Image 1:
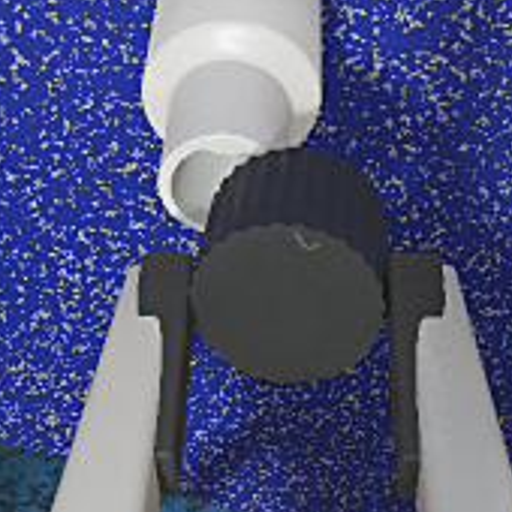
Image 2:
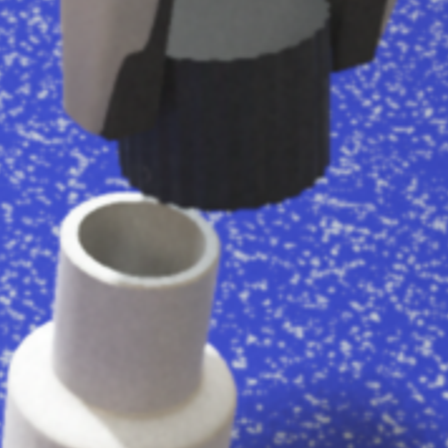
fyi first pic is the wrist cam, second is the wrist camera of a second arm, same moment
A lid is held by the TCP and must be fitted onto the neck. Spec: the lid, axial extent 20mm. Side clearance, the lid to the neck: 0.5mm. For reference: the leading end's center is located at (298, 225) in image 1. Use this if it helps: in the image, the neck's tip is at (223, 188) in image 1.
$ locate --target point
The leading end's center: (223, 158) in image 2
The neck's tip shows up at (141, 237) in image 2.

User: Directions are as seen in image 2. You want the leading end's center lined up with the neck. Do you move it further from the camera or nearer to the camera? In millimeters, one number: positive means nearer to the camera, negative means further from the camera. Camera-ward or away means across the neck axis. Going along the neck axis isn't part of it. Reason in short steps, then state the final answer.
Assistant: Image 2: leading end at (223, 158), neck at (141, 237)
Image 1: leading end at (298, 225), neck at (223, 188)
Let g be the gap along the axis, d the offset away from image 2's camera, and s the offset to the right in image 2
s ≈ 8.6 mm
In image 2 it looks 11.0 mm out along the axis: 0.81 g + 0.59 d - 0.01 s = 11.0
In image 1 it looks 4.3 mm out along the axis: 0.64 g - 0.64 d + 0.43 s = 4.3
Solving: g = 8.3 mm, d = 7.4 mm
Answer: 7.4
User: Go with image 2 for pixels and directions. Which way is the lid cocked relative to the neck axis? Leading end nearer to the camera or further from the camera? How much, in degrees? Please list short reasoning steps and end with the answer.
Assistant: Leading end at (223, 158)
10 mm back along its center line: (221, 86)
If it were straight, that would be at (234, 89)
The difference has a component of 2.9 px further from the camera
At about 4.38 px/mm, that's 2.9 / 4.38 = 0.7 mm
Its rear end leans asin(0.7 / 10) = 4° that way, so its leading end points nearer to the camera
Answer: 4° nearer
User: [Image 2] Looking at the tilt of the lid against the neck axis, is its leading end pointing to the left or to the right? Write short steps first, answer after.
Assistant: Leading end at (223, 158)
10 mm back along its center line: (221, 86)
If it were straight, that would be at (234, 89)
The difference has a component of 13.0 px to the left
At about 8.4 px/mm, that's 13.0 / 8.4 = 1.5 mm
Its rear end leans asin(1.5 / 10) = 9° that way, so its leading end points to the right
Answer: Right
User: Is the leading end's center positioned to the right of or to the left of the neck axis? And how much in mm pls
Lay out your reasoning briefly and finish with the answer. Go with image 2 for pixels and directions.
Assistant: Leading end at (223, 158), neck at (141, 237)
Gap along the axis ≈ 8.4 mm
Pushed straight on, it lands at (215, 213)
Its miss has a component of 69.9 px to the right
Scale that way ≈ 8.15 px/mm
Offset = 69.9 / 8.15 = 8.6 mm
Answer: 8.6 mm right
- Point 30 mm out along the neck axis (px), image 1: (210, 334)
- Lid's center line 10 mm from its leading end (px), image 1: (292, 264)
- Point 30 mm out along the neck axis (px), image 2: (168, 27)
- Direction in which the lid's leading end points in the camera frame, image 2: [0.09, 0.87, 0.48]
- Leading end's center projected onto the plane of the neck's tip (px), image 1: (298, 188)
